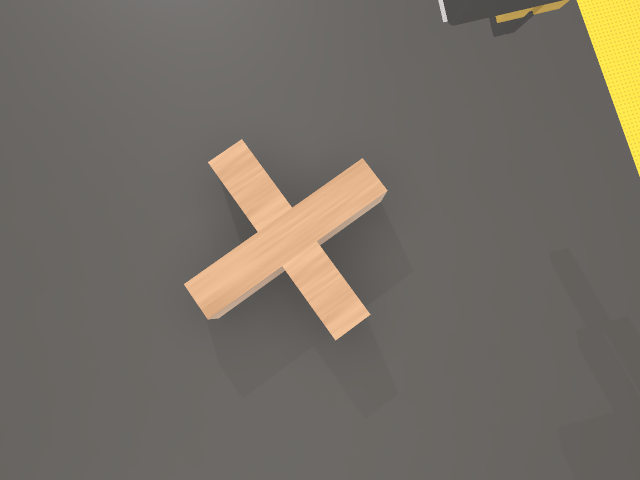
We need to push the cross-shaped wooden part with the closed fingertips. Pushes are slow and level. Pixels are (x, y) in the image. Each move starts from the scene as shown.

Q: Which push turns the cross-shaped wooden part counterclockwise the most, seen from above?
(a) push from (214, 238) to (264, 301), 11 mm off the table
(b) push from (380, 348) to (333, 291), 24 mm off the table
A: (a)

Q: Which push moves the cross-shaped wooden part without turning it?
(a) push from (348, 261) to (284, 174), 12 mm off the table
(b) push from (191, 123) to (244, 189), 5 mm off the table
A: (b)

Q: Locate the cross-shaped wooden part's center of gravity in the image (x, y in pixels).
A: (288, 240)

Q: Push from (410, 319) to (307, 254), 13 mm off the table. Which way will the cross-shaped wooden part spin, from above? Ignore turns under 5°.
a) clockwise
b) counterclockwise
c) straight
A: a

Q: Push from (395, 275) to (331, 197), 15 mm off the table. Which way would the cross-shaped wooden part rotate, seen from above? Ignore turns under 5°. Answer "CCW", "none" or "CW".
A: CCW

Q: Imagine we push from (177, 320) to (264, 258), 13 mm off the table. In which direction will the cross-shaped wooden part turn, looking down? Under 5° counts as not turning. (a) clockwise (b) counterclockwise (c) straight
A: c
